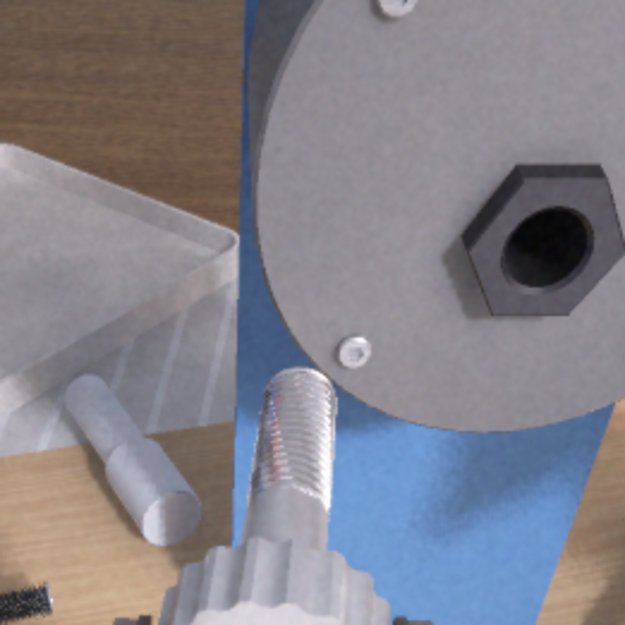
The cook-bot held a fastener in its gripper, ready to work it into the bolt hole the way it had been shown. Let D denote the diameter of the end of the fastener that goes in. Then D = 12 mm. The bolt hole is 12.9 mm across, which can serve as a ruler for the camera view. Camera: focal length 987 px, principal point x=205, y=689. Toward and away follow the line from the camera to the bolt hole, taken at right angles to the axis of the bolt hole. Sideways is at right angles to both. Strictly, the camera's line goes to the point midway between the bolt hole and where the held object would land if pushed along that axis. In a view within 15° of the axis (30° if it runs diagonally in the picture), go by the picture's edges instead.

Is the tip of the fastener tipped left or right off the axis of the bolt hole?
right

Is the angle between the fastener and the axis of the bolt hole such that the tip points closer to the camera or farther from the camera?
farther

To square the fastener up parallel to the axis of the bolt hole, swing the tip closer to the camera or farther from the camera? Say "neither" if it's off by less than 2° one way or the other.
closer

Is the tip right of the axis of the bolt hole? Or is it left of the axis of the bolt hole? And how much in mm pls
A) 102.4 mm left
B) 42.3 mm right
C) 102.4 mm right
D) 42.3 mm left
D

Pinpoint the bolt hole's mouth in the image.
x=547, y=252

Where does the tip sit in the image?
x=299, y=399

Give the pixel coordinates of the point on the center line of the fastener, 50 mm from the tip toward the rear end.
x=276, y=612

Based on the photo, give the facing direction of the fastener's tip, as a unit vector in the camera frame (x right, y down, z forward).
[0.12, -0.74, 0.67]

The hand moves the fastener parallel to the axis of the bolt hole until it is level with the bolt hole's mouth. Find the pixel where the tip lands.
x=294, y=333

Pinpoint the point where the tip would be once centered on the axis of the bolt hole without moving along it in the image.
x=574, y=316
